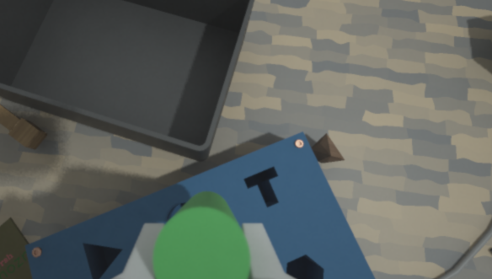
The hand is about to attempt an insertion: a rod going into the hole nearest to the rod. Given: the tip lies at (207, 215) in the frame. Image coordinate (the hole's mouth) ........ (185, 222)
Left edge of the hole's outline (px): (166, 222)
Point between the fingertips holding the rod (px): (203, 240)
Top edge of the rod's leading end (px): (207, 191)
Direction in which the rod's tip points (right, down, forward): [0.03, 0.24, 0.97]
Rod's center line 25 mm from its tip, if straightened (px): (207, 218)
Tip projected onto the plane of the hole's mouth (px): (206, 211)
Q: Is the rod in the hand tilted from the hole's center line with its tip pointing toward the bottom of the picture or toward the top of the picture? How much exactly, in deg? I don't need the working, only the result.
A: Up, 3°
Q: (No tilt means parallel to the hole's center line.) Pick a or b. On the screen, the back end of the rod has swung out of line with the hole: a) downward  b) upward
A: a
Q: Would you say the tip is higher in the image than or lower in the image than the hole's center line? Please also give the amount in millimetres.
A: Higher, 6 mm
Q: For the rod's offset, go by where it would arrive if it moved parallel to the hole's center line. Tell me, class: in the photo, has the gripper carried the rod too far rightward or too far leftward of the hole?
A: It has carried it too far rightward.
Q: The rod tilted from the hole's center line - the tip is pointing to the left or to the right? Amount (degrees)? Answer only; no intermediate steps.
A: Right, 1°
